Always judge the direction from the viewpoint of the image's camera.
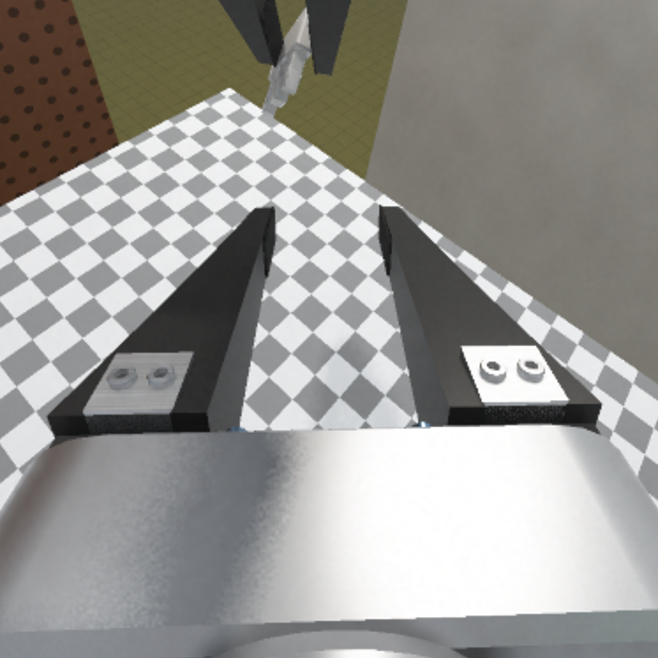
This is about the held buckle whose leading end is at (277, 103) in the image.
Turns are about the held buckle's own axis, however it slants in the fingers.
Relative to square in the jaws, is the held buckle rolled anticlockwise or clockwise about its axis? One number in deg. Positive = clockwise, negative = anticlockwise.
+30
